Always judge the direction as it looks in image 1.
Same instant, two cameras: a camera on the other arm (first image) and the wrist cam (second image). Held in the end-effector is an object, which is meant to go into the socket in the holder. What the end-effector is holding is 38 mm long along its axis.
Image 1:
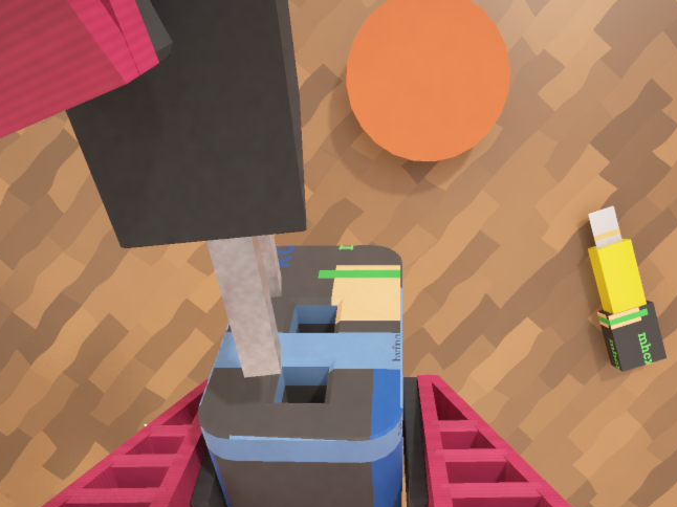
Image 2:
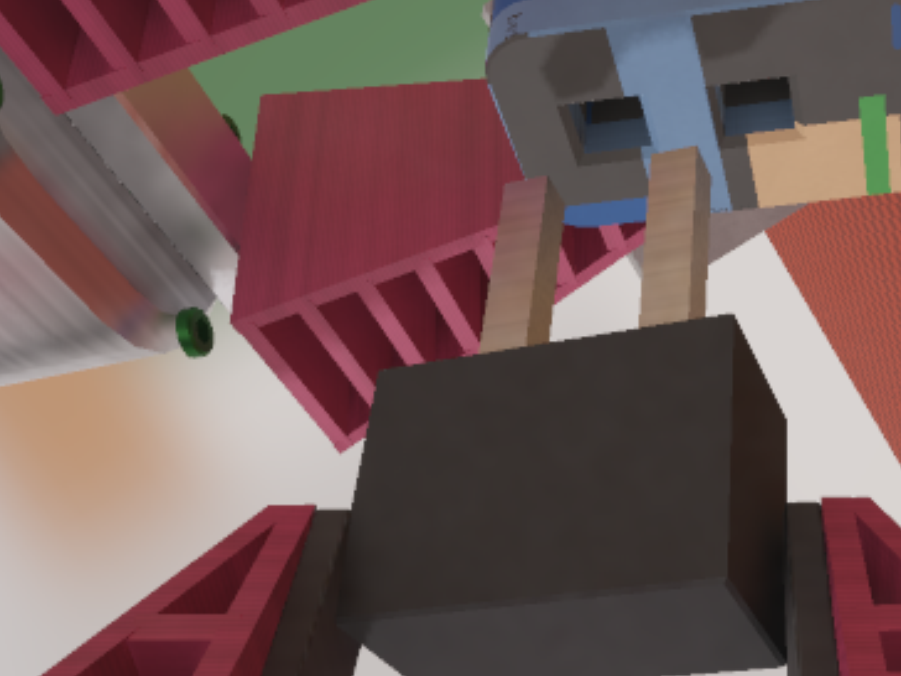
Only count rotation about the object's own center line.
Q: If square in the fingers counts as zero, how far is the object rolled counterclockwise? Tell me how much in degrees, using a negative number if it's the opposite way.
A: 17

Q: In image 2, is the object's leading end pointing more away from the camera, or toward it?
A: Away

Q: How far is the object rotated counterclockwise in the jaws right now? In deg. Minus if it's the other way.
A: 17
